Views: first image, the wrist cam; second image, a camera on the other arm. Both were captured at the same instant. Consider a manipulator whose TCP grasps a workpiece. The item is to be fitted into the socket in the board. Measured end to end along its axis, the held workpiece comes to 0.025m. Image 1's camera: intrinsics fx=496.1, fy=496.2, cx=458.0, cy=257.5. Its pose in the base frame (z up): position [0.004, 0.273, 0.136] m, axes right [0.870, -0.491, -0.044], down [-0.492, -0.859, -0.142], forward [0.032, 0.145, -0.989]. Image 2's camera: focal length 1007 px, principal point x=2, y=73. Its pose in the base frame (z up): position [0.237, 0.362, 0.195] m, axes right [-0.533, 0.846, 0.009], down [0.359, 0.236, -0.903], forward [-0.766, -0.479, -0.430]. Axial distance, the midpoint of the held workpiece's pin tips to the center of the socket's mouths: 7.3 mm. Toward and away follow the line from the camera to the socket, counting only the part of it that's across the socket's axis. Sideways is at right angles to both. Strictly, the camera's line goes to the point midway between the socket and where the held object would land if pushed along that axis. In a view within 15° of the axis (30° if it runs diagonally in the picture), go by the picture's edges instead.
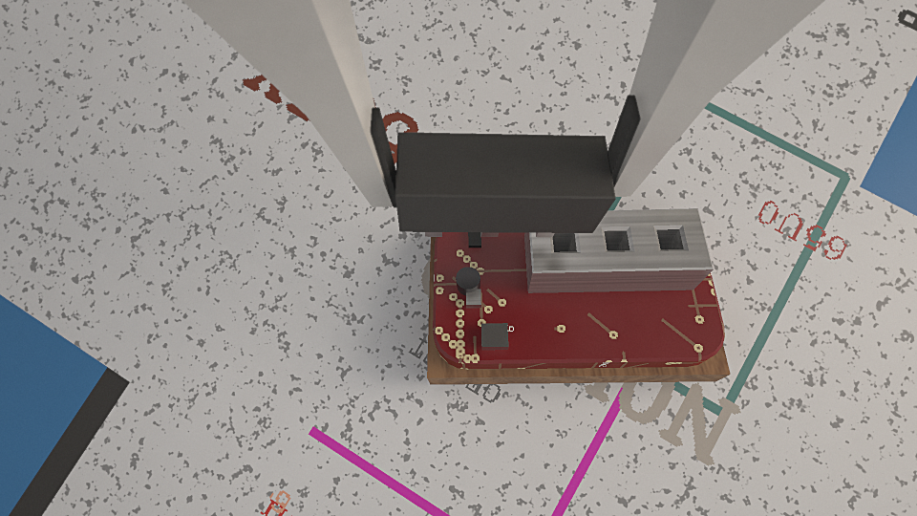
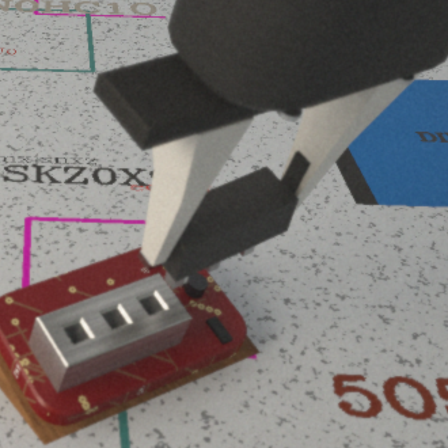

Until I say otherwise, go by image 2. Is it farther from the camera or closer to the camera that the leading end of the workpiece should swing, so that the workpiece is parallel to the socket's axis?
Closer

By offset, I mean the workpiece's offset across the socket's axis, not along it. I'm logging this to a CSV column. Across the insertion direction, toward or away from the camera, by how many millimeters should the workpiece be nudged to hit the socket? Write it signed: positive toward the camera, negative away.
24.0

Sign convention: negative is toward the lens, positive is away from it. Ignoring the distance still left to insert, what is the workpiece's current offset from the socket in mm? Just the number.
24.0

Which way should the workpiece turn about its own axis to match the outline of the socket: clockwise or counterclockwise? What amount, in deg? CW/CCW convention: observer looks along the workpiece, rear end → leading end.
1° clockwise

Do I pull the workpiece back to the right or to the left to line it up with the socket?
left

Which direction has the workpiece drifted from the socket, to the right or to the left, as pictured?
It has drifted to the right.

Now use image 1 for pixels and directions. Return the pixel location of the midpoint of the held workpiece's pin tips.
x=489, y=229

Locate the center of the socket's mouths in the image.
x=617, y=239

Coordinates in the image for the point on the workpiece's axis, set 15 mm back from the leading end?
x=497, y=193

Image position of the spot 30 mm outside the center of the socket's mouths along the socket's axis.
x=659, y=157

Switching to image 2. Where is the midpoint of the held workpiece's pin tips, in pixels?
x=209, y=265

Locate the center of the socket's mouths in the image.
x=115, y=317

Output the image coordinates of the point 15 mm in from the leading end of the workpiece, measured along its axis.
x=220, y=230

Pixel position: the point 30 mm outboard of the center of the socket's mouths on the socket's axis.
x=144, y=245

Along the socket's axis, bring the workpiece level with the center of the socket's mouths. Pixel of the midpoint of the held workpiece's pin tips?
x=201, y=281

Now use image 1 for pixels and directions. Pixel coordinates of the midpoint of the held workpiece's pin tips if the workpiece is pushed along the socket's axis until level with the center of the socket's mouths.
x=488, y=245
